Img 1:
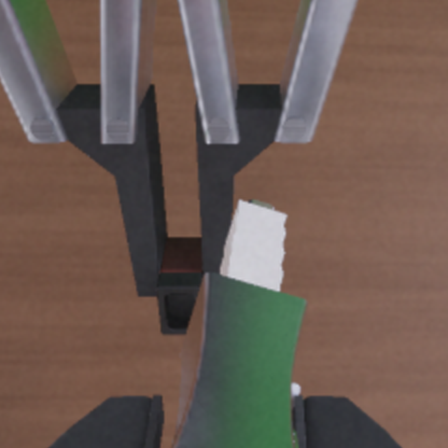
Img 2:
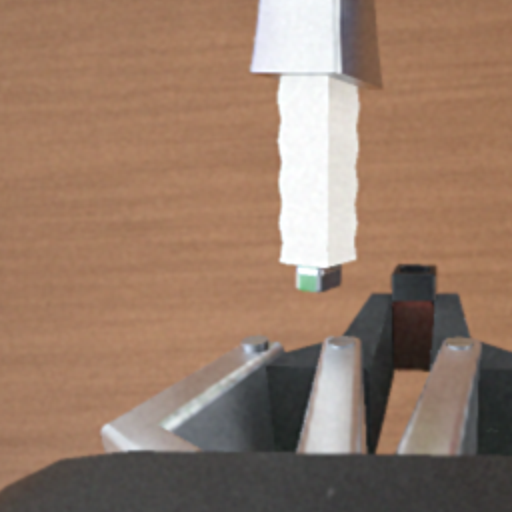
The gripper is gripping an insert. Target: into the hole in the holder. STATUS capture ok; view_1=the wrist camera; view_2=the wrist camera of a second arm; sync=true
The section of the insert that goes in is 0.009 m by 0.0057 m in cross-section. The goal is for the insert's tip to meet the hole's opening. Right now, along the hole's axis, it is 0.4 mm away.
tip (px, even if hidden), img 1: (256, 219)
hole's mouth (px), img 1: (180, 312)
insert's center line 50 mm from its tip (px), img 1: (236, 376)
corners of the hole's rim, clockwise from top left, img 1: (163, 294), (194, 294), (196, 330), (167, 330)
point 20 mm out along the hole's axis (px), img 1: (172, 368)
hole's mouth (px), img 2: (414, 268)
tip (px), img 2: (319, 287)
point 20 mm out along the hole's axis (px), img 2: (414, 182)
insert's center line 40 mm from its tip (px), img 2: (320, 69)
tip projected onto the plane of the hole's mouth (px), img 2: (319, 289)
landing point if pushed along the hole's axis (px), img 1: (256, 219)
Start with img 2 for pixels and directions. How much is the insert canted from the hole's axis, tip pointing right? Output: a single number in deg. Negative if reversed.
-3
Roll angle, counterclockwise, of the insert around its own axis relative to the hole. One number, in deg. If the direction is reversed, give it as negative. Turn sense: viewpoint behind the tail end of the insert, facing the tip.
-17
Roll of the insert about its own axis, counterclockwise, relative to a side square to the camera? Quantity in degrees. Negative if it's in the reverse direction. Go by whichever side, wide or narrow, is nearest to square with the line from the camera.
-30
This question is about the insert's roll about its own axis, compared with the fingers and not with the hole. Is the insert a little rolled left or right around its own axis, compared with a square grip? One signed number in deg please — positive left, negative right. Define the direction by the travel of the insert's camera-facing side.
17
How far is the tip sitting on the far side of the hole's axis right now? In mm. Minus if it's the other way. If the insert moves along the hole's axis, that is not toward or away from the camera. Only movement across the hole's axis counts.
-21.0
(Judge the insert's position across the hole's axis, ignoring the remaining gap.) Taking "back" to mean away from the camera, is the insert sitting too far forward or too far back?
too far forward
